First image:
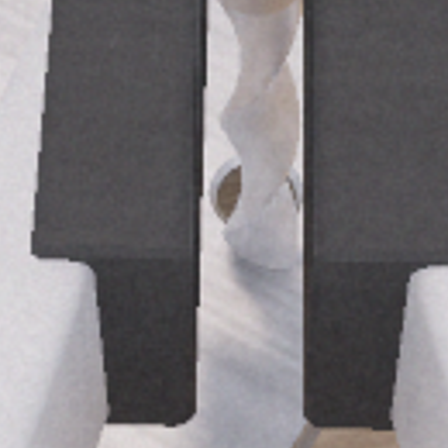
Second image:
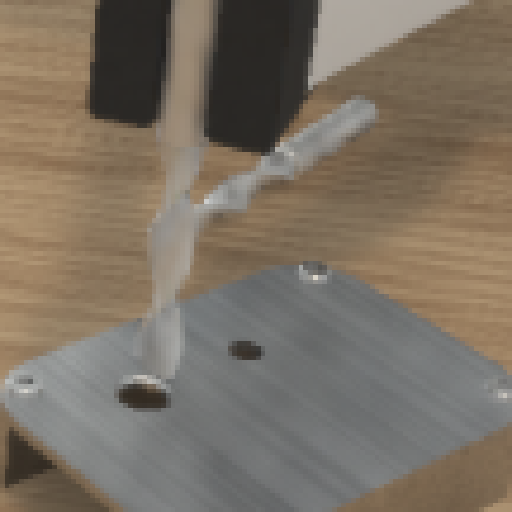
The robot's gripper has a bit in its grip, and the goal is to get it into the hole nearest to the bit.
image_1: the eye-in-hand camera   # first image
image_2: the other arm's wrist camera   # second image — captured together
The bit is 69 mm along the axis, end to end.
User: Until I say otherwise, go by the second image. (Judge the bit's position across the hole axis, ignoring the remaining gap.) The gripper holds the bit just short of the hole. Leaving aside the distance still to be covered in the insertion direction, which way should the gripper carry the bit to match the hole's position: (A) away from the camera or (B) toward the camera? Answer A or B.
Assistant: B
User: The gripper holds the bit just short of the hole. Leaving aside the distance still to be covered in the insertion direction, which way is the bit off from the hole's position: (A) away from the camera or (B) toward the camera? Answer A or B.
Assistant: A
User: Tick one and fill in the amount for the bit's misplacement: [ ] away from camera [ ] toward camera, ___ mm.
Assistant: Away from camera, 6.1 mm
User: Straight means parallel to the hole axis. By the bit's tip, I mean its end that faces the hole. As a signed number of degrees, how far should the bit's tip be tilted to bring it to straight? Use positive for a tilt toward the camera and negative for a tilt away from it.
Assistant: +2.5°
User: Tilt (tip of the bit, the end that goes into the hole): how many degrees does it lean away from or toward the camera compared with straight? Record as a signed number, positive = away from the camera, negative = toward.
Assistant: 2.5°
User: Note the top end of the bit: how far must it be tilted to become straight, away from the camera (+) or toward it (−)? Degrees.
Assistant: 2.5°
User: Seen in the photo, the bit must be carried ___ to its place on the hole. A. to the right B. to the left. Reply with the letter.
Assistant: B
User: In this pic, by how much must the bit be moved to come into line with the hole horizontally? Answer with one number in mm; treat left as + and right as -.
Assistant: +1.2 mm
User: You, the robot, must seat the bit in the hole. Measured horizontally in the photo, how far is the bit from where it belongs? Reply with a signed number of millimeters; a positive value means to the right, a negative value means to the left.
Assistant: +1.2 mm
